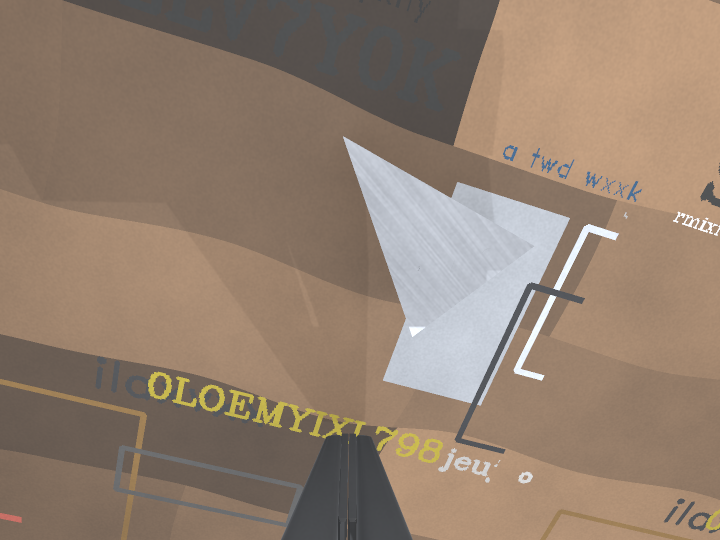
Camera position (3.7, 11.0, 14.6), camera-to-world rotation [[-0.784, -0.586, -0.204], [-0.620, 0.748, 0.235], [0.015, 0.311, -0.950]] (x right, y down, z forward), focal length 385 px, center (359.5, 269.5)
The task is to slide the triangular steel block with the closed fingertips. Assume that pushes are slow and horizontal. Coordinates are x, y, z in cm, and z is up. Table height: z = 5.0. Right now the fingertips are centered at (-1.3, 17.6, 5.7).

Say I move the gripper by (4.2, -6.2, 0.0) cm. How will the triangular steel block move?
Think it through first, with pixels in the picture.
The push goes from (348, 444) to (369, 182).
In the picture, it goes mostly up.
The center of mass is at (422, 232). Projected to the push's height, it's at (418, 228).
The push's line passes left of the center of mass.
Pushing up, left of the center of mass, turns it clockwise.
Answer: It slides, and turns clockwise by about 15° (seen from above).

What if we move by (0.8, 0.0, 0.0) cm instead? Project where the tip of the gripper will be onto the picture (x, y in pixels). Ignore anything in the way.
(326, 431)
